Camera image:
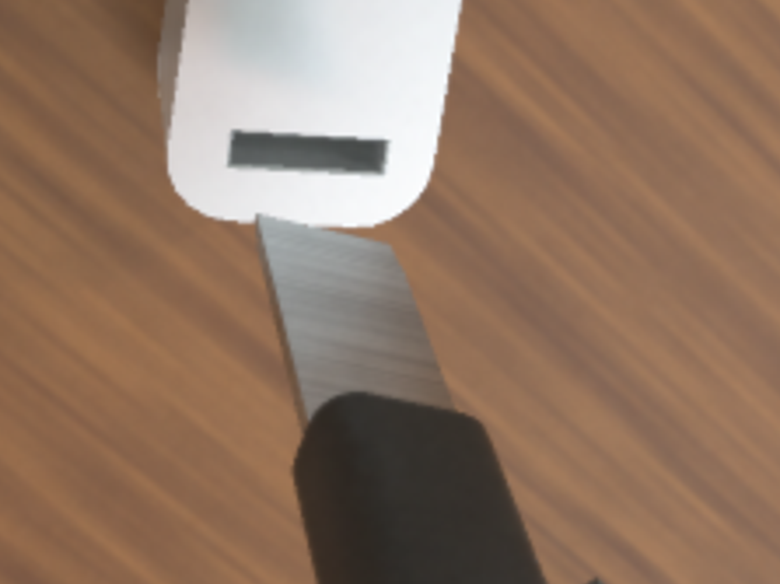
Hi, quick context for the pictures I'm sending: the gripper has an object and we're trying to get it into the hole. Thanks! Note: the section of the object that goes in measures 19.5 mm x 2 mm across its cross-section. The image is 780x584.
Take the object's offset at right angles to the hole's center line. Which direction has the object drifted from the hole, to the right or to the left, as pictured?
It has drifted to the left.

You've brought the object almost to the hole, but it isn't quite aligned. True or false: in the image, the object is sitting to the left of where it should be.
True

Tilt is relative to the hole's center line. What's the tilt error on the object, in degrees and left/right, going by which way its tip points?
2° left

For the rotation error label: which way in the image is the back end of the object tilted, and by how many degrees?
Right, 2°

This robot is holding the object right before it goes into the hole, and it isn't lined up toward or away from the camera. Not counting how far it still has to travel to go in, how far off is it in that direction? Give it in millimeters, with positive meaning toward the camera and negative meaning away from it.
+1 mm

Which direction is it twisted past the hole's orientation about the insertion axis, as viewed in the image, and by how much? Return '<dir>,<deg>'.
clockwise,12
